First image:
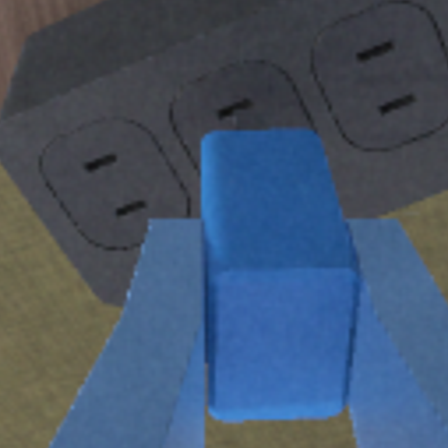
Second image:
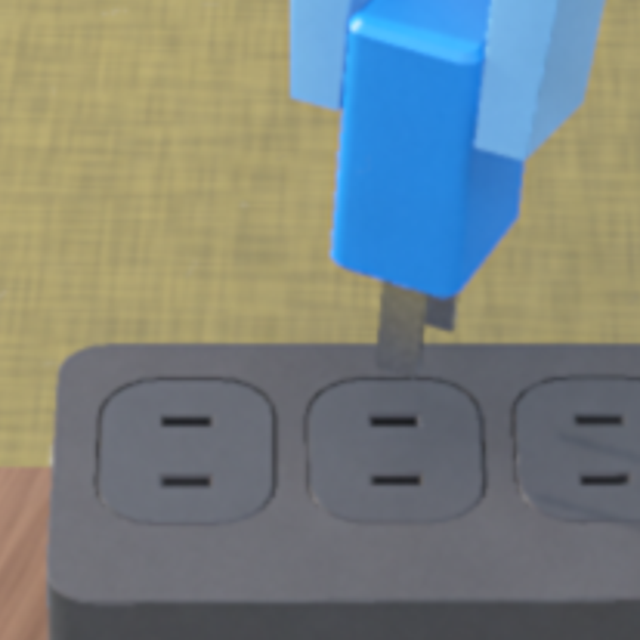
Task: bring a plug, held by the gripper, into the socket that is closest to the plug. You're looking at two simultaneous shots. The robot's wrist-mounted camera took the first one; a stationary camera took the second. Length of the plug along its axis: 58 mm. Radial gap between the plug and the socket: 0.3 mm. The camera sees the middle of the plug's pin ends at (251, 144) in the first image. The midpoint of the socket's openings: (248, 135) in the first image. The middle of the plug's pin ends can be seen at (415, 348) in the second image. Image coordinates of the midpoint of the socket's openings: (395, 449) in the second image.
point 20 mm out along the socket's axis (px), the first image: (253, 196)
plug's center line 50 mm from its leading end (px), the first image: (277, 318)
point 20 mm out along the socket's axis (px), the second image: (398, 339)
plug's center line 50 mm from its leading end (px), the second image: (443, 45)
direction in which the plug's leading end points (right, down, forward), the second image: [-0.09, 0.84, 0.53]
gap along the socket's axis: 13.3 mm
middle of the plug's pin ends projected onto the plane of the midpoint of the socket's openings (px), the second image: (413, 420)
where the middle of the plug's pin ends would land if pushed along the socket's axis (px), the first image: (248, 106)
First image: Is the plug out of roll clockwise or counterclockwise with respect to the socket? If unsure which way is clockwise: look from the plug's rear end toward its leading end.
clockwise
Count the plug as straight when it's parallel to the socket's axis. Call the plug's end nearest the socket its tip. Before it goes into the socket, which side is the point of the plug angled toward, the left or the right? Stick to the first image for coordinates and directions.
It's angled toward the left.
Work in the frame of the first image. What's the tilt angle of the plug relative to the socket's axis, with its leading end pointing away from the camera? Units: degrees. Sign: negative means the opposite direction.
5
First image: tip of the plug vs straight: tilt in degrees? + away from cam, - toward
+5°
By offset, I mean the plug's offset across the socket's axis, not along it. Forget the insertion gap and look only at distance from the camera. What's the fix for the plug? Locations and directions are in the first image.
Move it away from the camera.
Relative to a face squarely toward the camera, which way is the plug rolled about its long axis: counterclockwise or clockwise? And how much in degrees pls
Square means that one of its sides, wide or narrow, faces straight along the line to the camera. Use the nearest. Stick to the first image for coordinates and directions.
clockwise, 9°
